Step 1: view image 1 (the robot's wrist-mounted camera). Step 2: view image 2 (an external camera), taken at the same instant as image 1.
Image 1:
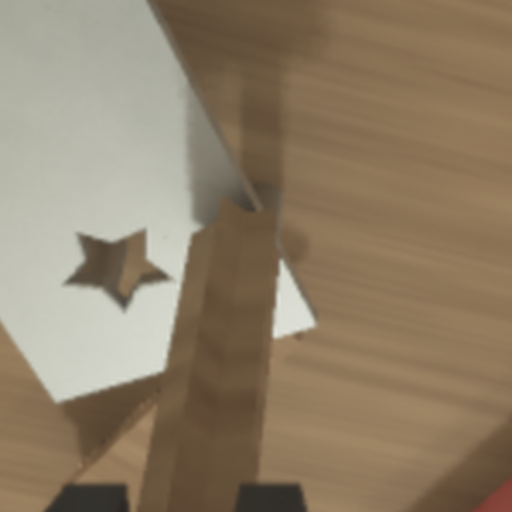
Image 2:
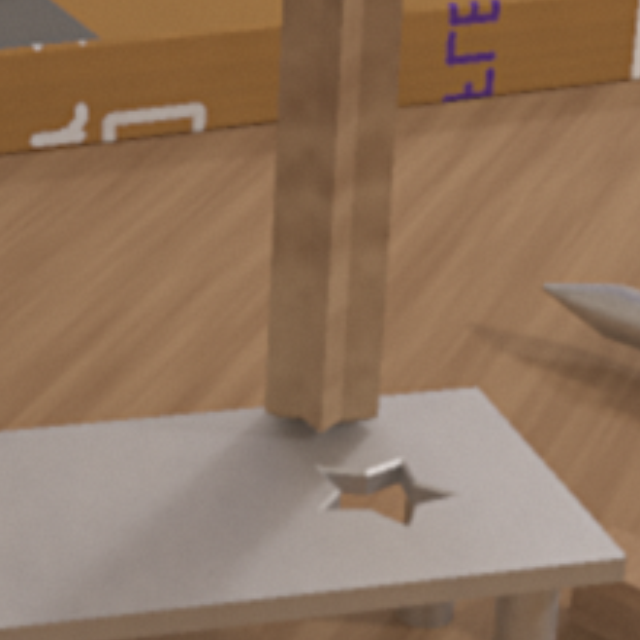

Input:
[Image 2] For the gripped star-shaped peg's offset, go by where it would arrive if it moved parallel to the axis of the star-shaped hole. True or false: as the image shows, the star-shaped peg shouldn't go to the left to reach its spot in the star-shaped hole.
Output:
True
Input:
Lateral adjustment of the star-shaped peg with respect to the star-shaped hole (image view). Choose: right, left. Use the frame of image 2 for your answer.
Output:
Right
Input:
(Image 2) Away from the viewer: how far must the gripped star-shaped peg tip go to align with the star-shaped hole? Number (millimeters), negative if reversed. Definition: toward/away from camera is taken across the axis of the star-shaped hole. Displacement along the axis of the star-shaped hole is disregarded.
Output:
-13.2
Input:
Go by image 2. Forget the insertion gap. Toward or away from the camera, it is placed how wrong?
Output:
Too far away from the camera
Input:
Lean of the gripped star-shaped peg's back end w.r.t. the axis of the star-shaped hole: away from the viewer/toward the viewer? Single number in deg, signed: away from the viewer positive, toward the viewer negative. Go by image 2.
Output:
0
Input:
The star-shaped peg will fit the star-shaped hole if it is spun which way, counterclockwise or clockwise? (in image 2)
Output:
counterclockwise
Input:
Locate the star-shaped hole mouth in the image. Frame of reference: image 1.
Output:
(116, 268)
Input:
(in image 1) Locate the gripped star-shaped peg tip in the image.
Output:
(240, 229)
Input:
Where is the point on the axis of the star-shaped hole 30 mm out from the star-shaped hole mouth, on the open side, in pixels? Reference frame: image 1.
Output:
(59, 492)
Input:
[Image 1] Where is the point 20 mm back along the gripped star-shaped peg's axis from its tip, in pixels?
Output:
(220, 364)
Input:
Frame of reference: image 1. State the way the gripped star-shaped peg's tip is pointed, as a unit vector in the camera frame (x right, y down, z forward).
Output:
[-0.04, -0.49, 0.87]
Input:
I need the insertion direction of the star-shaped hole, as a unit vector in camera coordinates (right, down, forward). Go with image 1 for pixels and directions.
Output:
[-0.04, -0.50, 0.86]
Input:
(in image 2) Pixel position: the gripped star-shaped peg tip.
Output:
(321, 412)
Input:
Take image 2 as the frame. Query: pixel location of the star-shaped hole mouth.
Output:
(381, 490)
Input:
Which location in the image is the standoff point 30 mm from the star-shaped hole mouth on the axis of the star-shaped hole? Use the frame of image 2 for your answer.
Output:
(407, 139)
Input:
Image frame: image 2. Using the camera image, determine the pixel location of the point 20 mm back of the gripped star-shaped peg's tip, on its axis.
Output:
(332, 191)
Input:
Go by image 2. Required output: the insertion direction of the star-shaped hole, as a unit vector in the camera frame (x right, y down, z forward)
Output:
[-0.05, 0.93, 0.38]
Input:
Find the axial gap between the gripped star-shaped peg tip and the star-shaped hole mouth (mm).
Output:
0.2
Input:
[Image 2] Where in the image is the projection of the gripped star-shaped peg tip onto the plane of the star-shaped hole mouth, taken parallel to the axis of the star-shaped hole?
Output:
(321, 415)
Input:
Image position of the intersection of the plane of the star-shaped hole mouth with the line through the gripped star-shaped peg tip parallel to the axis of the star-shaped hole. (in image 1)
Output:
(240, 228)
